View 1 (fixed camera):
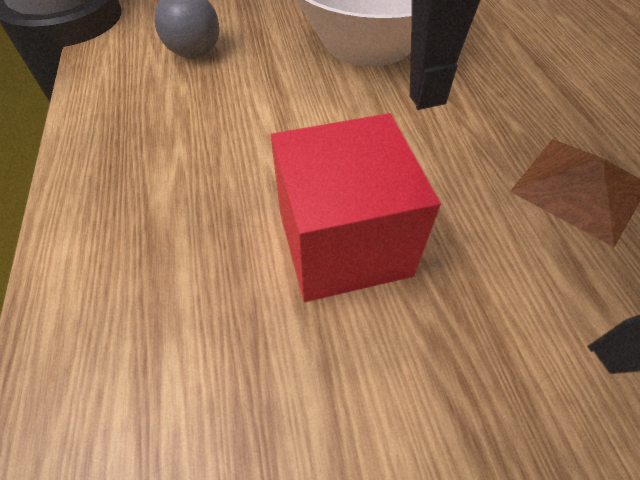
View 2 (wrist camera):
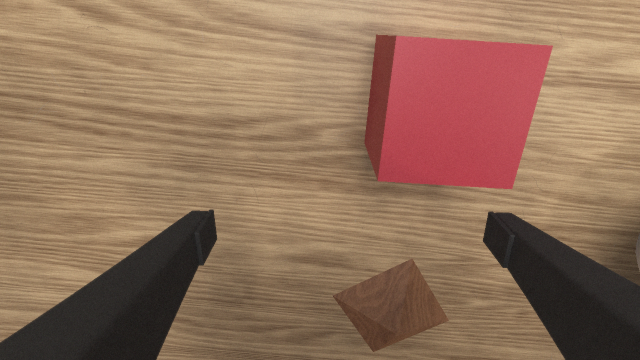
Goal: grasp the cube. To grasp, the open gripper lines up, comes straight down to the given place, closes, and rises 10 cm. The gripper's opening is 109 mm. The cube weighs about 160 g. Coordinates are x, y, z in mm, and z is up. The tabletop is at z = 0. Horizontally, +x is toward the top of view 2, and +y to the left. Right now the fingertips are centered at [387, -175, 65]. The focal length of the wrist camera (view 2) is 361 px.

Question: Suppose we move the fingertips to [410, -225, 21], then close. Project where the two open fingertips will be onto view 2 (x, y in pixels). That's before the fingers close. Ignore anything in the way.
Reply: [335, 140] and [559, 141]

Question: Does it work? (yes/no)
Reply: yes
